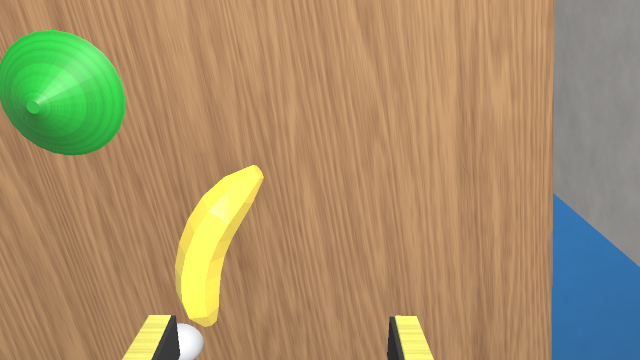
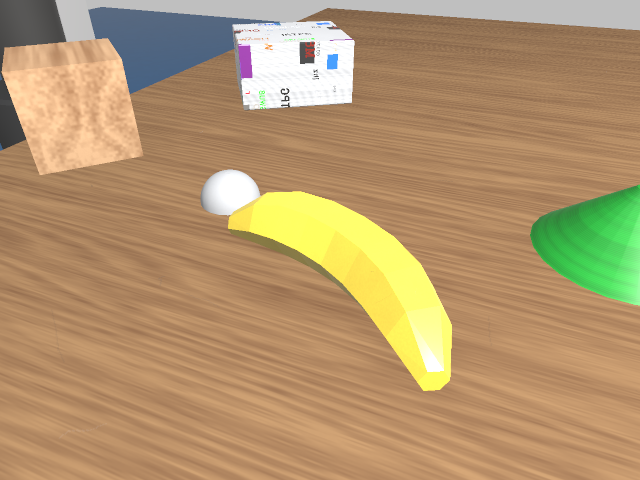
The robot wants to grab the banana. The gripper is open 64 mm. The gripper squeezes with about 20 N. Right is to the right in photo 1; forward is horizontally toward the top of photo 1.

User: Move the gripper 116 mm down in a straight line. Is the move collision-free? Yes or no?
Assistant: Yes
